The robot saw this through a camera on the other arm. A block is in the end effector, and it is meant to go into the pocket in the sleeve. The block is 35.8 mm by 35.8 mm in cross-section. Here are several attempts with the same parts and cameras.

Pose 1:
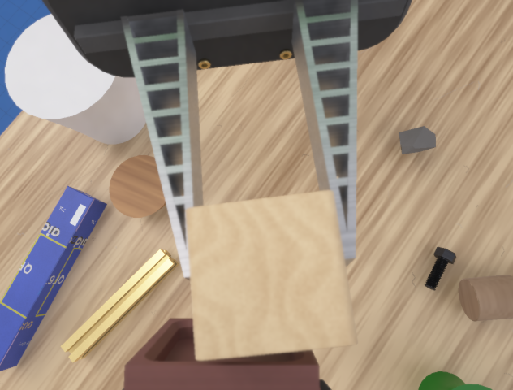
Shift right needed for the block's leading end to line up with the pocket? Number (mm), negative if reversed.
-13.7
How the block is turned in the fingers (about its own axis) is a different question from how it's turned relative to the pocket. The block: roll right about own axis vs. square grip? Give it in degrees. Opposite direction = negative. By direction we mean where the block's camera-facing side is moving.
-3
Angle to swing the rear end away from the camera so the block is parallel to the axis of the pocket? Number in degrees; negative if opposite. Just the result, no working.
-7
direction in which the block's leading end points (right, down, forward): [0.11, 0.97, -0.22]

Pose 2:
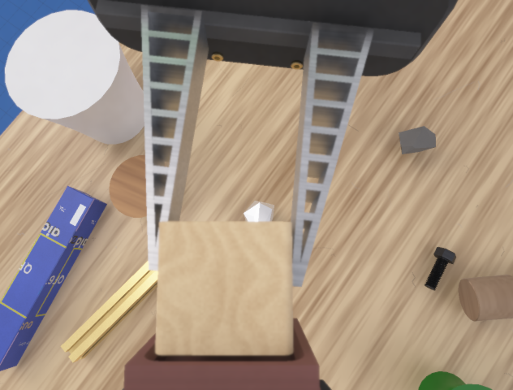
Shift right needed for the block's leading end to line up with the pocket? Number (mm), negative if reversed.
+0.1
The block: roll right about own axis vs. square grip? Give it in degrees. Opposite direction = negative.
0
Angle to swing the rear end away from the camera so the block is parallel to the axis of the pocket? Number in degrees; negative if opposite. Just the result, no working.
0
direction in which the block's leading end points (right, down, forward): [0.00, 0.99, -0.12]

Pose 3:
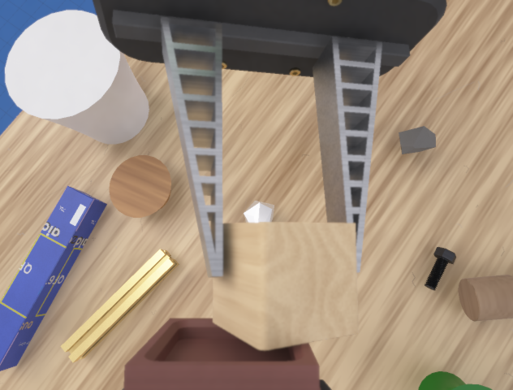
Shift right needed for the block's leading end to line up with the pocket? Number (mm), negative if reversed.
-16.6
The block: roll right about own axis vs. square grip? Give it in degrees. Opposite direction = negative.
+16
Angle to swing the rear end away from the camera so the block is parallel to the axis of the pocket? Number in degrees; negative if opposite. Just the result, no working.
0
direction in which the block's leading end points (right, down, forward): [0.00, 0.99, -0.11]

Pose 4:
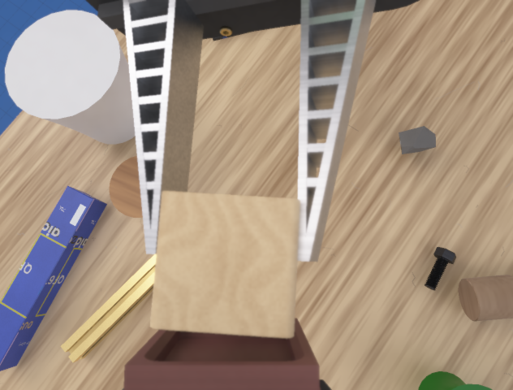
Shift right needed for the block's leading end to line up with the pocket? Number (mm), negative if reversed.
+0.4
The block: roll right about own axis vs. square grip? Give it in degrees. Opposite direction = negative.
+17
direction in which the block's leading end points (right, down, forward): [-0.06, 0.99, -0.11]

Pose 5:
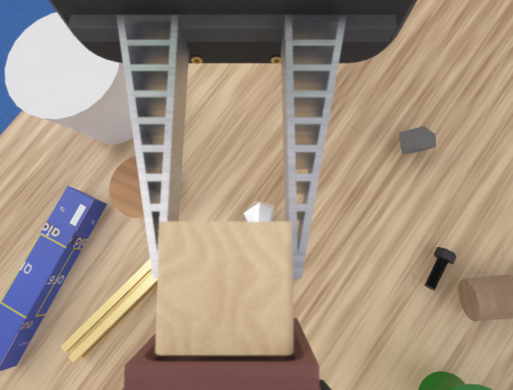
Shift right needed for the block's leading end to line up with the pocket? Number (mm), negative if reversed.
0.0
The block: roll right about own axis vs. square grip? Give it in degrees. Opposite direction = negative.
0
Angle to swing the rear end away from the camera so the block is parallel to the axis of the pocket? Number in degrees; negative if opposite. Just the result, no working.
0
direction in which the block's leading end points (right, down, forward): [0.00, 0.99, -0.11]

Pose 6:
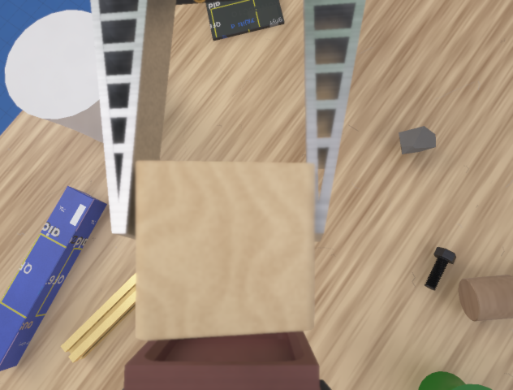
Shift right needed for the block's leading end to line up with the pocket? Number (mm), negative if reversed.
+1.7
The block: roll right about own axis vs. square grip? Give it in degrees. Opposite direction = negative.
+16
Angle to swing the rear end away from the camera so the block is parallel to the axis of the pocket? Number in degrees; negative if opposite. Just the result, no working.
+6
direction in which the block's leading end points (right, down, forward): [0.00, 1.00, 0.00]

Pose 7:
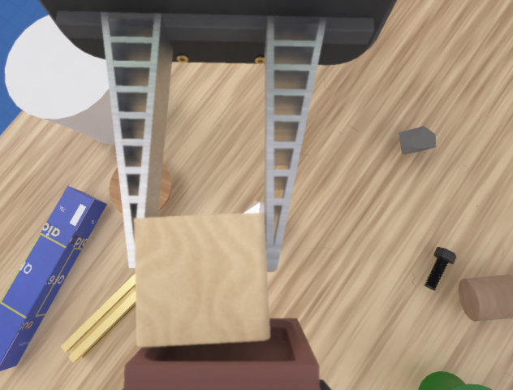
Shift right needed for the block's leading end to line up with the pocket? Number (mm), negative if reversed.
+5.8
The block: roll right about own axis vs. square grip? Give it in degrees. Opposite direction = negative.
0
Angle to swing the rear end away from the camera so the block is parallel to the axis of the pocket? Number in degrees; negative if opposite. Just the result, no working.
+2
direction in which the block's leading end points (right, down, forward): [0.05, 1.00, -0.08]
